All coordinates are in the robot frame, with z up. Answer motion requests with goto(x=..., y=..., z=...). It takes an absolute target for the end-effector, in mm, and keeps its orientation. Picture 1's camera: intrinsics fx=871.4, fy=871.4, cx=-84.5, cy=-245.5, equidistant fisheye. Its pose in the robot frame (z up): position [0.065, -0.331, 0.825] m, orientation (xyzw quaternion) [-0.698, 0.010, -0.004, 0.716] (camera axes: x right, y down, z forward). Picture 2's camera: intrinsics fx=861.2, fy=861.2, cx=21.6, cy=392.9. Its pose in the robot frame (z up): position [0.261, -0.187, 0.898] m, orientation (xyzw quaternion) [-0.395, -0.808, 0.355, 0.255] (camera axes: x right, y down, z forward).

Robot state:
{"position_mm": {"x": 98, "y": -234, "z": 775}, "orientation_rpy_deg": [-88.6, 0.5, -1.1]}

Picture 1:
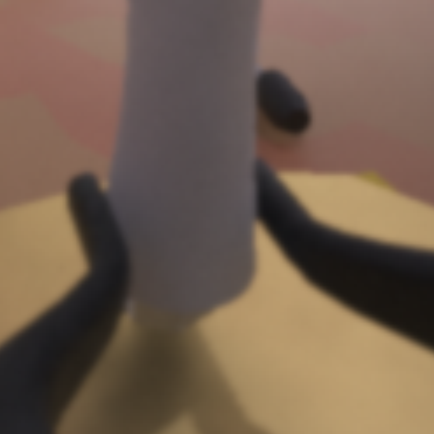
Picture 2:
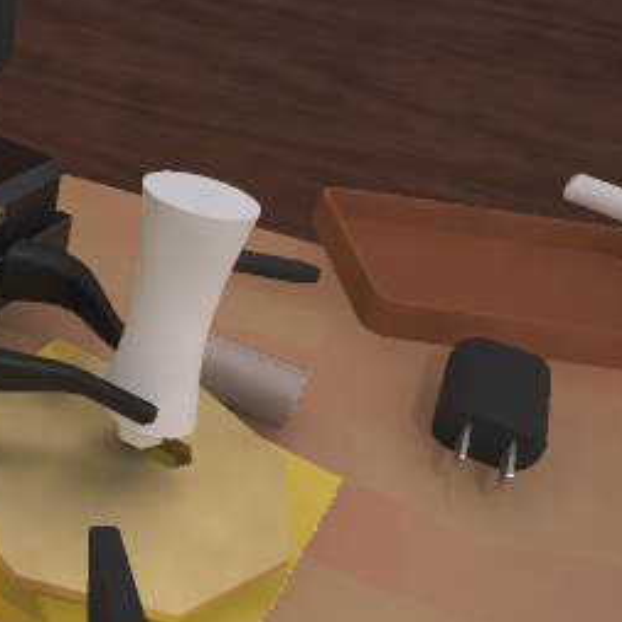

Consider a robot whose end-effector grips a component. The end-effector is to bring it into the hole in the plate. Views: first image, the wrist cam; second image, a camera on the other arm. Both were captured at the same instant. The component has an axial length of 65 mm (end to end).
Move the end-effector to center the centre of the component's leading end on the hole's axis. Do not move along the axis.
goto(x=96, y=-226, z=775)
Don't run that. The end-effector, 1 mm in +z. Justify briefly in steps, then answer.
Now at {"x": 98, "y": -234, "z": 775}
Move by {"x": 0, "y": 0, "z": 1}
x: 98 + 0 = 98
y: -234 + 0 = -234
z: 775 + 1 = 776
Final answer: goto(x=98, y=-234, z=776)
